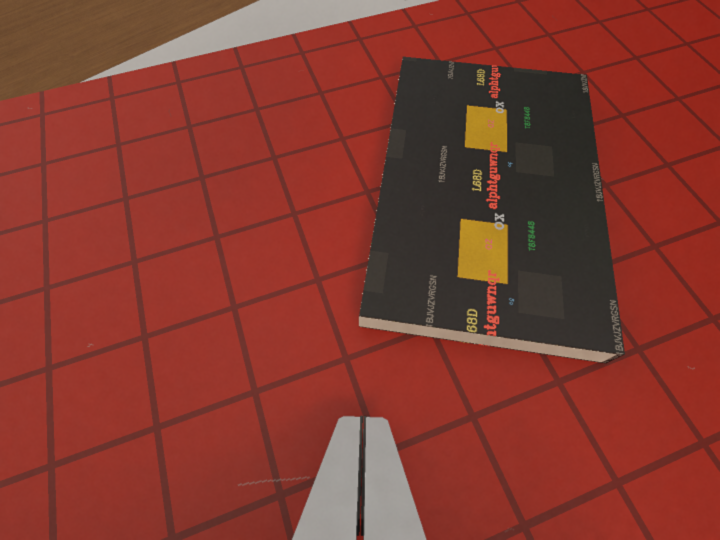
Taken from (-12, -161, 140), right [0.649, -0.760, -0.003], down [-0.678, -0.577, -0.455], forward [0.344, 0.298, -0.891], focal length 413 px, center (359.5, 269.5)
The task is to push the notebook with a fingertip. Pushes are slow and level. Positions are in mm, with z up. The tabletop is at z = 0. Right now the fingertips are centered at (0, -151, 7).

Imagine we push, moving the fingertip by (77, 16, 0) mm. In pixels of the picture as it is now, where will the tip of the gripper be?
(463, 230)

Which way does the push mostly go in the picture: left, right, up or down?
up

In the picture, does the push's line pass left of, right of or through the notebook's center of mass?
Through it

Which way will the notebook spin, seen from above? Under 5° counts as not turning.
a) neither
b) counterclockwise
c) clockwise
a

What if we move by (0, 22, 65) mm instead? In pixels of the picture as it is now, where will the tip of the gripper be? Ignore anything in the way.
(271, 295)

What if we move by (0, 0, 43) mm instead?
(363, 398)

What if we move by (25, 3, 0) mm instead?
(405, 354)
